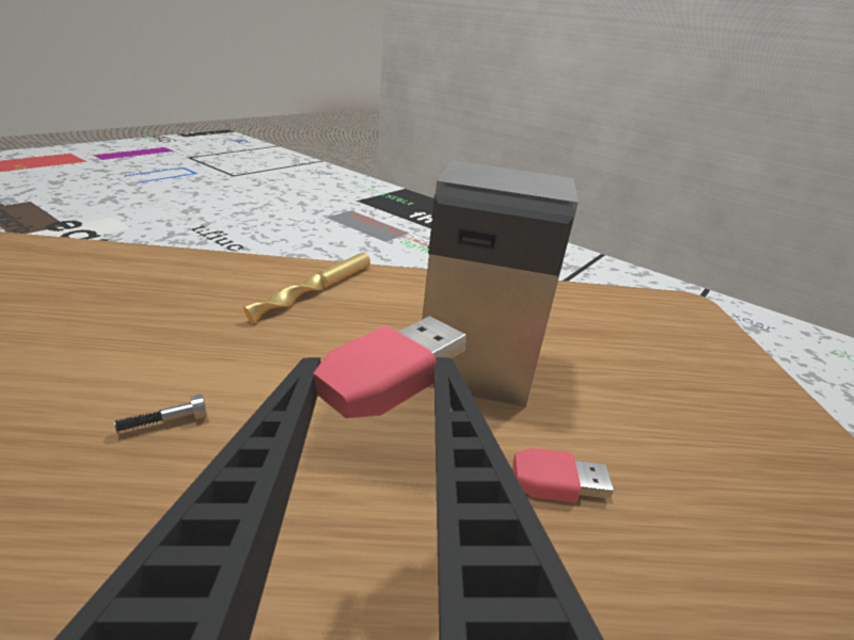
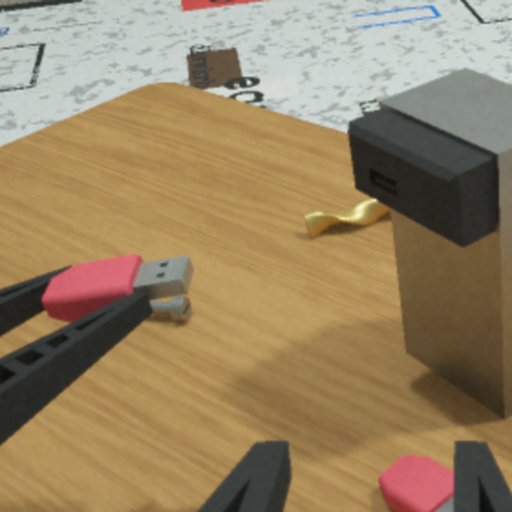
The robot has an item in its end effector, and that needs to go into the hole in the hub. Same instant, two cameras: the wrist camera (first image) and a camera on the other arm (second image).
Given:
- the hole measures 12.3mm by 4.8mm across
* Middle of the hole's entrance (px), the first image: (476, 239)
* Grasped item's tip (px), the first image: (447, 332)
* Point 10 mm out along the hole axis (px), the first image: (473, 250)
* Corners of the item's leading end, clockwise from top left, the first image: (429, 315), (466, 334), (466, 350), (429, 331)
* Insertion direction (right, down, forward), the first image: [0.20, -0.48, 0.85]
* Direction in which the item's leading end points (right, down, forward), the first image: [0.72, -0.36, 0.59]
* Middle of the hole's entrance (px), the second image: (383, 182)
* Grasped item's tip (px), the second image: (188, 274)
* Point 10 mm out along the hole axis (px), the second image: (354, 195)
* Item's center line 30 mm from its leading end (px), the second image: (64, 295)
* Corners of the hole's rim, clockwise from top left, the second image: (368, 167), (396, 181), (398, 197), (370, 183)
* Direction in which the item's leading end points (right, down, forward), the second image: [0.98, -0.18, 0.02]
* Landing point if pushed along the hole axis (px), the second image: (384, 186)
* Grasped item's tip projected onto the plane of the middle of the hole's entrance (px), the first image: (476, 242)
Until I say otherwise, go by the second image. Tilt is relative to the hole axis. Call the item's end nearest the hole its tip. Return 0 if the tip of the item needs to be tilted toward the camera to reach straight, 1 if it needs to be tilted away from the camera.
1
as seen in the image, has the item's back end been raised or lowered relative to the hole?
it's been raised.
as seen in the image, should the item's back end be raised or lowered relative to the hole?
it should be lowered.
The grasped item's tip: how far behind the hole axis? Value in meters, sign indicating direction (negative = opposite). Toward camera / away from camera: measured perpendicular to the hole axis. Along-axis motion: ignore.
+0.001
